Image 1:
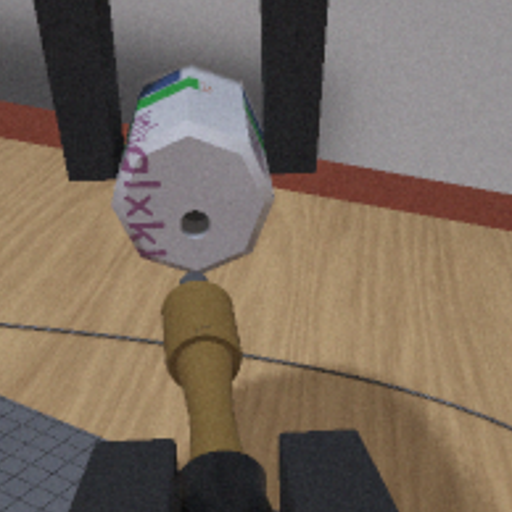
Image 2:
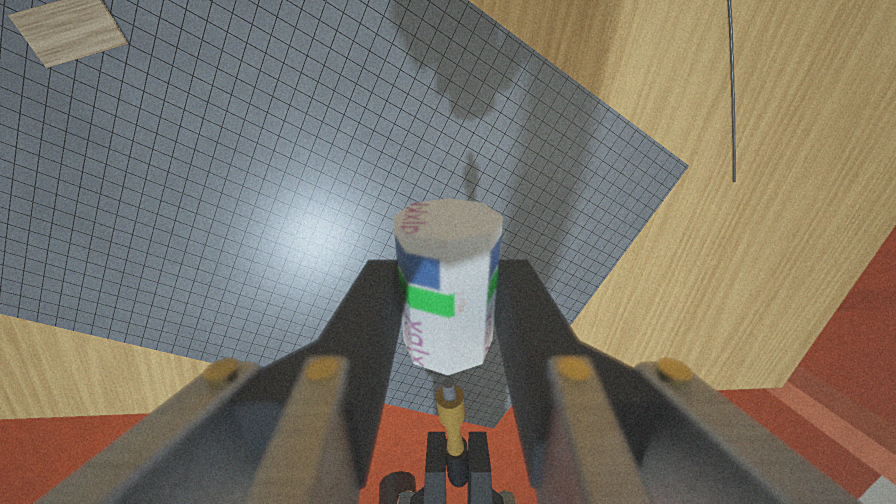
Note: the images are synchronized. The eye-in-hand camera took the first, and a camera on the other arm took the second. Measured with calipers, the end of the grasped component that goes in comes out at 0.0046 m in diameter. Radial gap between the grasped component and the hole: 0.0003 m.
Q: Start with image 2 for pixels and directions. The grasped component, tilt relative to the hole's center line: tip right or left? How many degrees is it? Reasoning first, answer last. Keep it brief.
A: Tip at (448, 383)
50 mm back along its center line: (456, 453)
If it were straight, that would be at (448, 462)
The difference has a component of 8.1 px right
At about 2.27 px/mm, that's 8.1 / 2.27 = 3.6 mm
Its tail end leans asin(3.6 / 50) = 4° that way, so its tip points left
Answer: 4° left
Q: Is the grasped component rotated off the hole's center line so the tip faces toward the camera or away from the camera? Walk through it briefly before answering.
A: Tip at (448, 383)
50 mm back along its center line: (456, 453)
If it were straight, that would be at (448, 462)
The difference has a component of 8.3 px away from the camera
At about 2.33 px/mm, that's 8.3 / 2.33 = 3.6 mm
Its tail end leans asin(3.6 / 50) = 4° that way, so its tip points toward the camera
Answer: Toward
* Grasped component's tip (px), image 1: (193, 284)
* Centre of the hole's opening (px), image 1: (195, 224)
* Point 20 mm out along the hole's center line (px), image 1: (194, 276)
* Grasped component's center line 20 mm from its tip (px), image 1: (204, 360)
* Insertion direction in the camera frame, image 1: [-0.05, -0.57, 0.82]
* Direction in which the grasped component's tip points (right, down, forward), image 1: [-0.13, -0.62, 0.77]
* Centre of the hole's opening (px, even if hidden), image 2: (448, 336)
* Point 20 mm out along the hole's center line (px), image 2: (448, 378)
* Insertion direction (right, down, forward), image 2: [0.00, -0.88, -0.48]
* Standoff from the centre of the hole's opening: 22.6 mm
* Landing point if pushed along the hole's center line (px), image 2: (448, 335)
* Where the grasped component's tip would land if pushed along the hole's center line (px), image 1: (194, 225)
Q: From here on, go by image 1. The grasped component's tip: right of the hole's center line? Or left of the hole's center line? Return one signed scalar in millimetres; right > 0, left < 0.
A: 0.0
